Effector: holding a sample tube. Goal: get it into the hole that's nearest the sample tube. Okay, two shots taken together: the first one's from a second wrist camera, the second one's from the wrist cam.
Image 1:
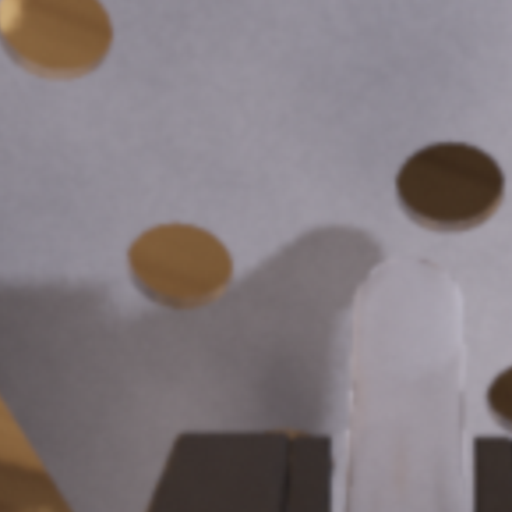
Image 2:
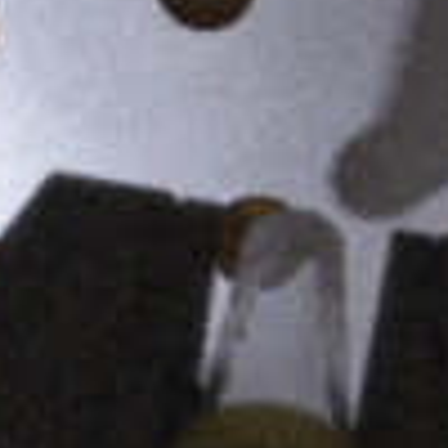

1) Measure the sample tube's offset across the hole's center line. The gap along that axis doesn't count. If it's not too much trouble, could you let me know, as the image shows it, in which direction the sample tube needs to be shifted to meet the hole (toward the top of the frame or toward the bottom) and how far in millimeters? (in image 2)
Toward the bottom of the frame, 1.9 mm

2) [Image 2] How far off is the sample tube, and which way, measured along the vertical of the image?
1.9 mm toward the top

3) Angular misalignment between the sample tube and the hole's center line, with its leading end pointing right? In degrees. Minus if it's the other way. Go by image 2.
0

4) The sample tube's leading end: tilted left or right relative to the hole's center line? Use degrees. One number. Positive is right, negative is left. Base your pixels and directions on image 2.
0
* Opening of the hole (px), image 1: [450, 188]
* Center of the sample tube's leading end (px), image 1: [408, 296]
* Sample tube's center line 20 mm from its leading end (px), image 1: [406, 479]
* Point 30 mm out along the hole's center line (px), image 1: [457, 446]
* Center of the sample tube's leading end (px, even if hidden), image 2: [295, 254]
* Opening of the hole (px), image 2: [258, 243]
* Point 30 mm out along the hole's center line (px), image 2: [226, 359]
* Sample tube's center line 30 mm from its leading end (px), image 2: [276, 392]
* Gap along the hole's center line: 10.7 mm
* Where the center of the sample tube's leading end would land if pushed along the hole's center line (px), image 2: [300, 222]
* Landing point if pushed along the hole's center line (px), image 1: [408, 213]
